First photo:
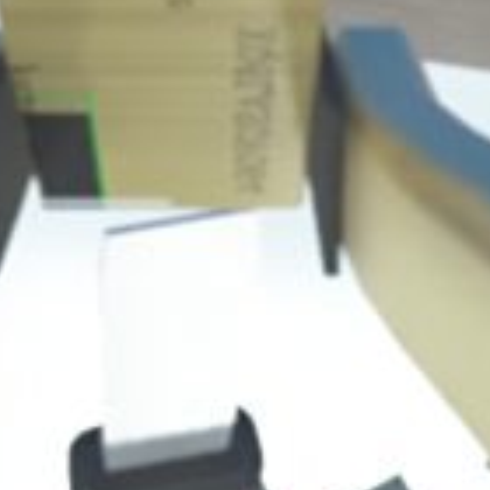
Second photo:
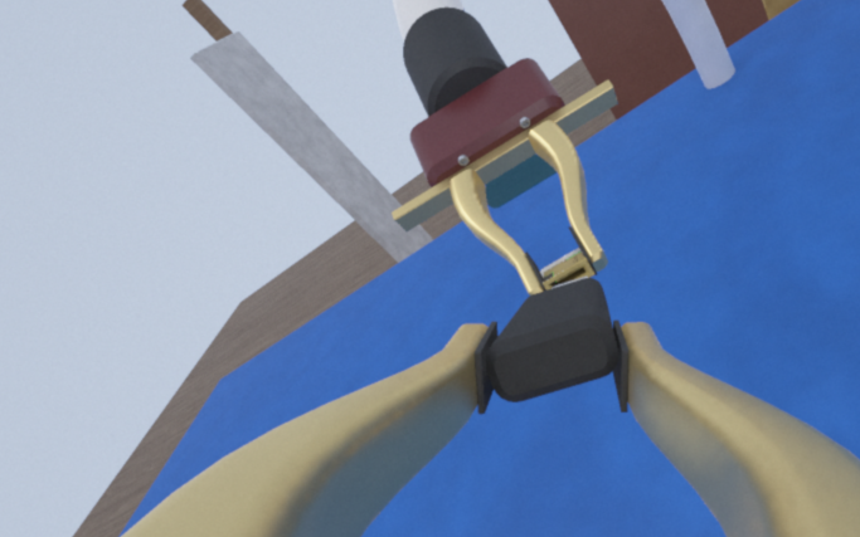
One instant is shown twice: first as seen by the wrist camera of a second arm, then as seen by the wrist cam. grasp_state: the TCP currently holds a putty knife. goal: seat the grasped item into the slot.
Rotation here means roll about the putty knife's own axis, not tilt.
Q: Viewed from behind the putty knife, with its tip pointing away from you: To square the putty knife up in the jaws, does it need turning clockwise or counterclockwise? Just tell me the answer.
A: clockwise
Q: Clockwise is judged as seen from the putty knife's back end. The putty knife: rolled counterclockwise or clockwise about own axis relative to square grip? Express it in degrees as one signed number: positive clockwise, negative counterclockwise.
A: -17
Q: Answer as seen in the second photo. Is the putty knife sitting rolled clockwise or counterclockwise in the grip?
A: counterclockwise
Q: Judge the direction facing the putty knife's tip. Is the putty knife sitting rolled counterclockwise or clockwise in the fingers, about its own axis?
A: clockwise
